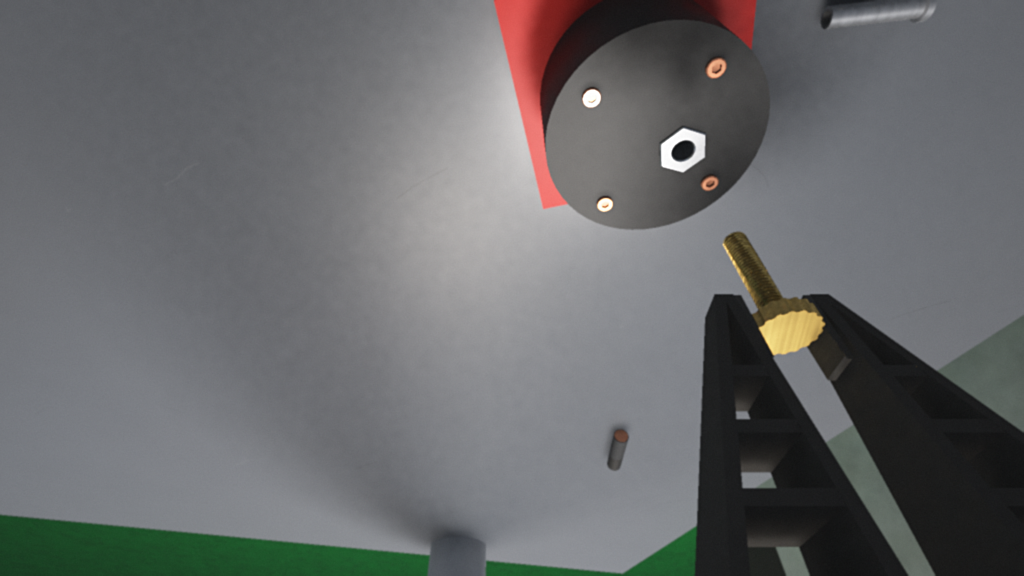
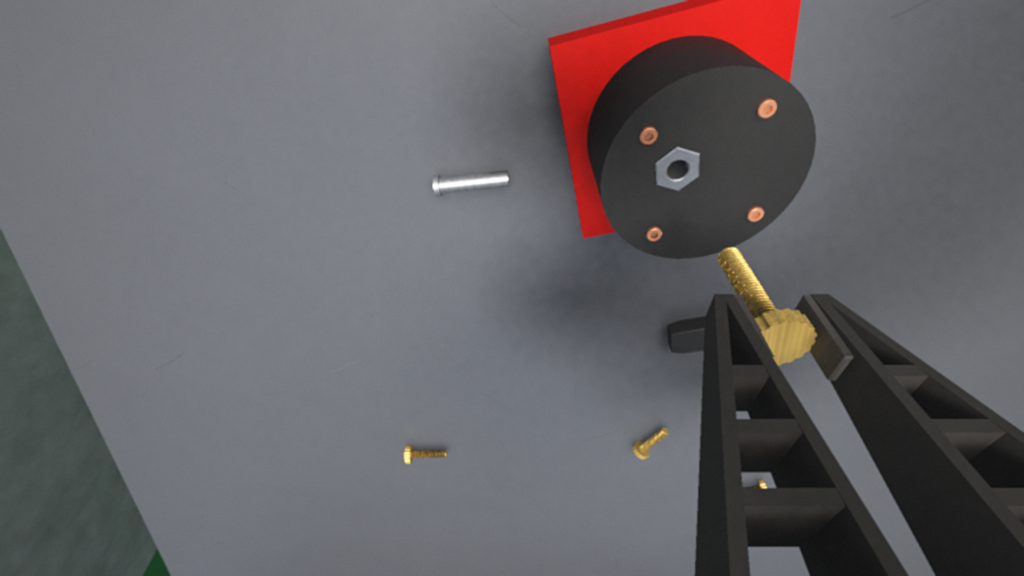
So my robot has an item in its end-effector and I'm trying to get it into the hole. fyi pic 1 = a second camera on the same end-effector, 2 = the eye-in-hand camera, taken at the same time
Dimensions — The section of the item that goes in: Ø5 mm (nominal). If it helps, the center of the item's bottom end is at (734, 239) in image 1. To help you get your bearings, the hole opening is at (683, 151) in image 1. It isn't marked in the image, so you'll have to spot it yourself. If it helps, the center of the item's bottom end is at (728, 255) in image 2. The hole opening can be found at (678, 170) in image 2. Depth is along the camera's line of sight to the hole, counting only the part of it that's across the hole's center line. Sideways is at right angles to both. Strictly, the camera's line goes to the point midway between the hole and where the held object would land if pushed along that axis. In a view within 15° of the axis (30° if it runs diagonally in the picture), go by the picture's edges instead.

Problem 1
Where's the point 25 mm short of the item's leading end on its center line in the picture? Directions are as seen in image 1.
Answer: (782, 323)
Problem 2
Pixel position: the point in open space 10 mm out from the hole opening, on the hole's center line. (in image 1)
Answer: (693, 168)
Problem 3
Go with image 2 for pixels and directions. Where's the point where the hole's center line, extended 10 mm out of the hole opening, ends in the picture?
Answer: (687, 186)
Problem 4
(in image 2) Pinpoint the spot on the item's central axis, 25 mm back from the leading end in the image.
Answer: (775, 335)
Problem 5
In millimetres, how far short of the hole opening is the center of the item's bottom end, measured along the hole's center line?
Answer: 42.1 mm
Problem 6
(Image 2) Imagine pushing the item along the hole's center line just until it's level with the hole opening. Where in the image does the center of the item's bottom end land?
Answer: (677, 171)
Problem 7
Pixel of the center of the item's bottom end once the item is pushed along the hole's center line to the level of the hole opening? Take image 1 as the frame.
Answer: (683, 150)
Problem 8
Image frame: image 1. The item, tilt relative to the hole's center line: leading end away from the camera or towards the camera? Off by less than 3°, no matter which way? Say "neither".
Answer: neither
